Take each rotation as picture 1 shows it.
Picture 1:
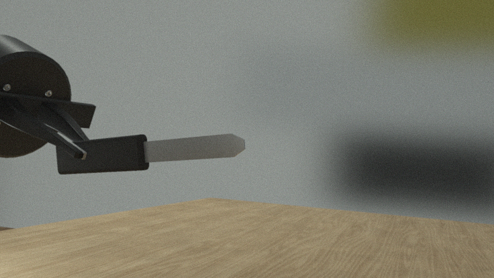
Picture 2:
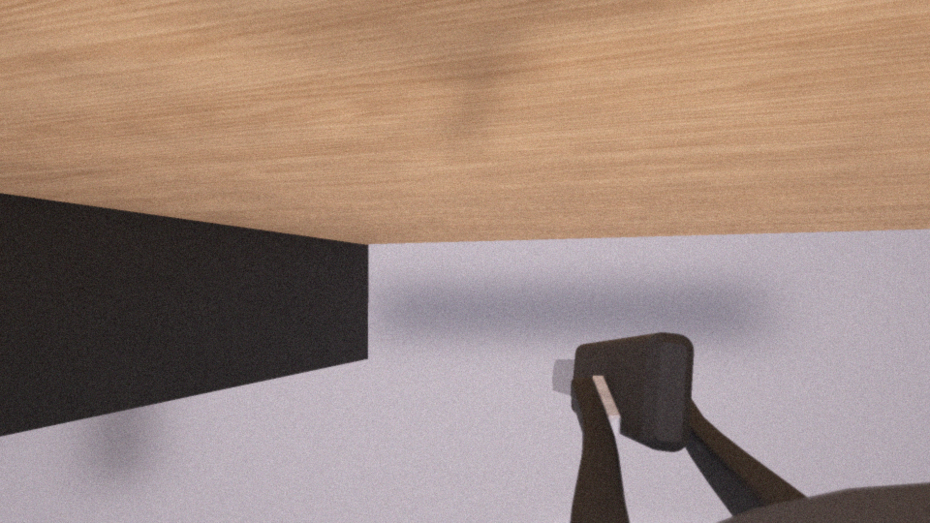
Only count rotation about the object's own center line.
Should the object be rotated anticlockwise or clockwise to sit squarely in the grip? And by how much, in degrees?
Clockwise, 6 deg
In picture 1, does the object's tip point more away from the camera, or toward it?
Toward
